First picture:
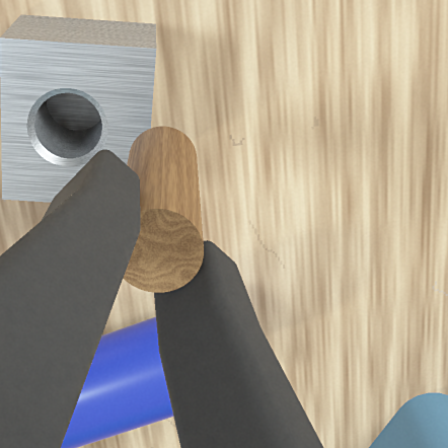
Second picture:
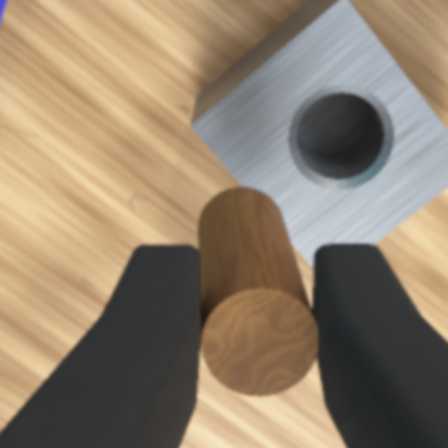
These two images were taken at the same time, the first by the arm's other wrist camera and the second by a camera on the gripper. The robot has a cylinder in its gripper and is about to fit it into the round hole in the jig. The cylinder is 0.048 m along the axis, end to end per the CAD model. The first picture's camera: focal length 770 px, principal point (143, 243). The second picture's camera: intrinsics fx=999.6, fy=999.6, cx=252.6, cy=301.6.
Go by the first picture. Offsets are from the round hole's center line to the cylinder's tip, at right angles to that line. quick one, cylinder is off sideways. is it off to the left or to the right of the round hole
to the right
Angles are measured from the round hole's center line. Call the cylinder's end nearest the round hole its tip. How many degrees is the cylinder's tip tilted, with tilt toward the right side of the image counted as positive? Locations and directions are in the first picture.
1.9°
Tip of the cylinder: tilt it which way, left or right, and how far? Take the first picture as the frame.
1.9° to the left
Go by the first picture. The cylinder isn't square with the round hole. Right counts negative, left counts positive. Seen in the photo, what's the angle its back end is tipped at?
1.9°
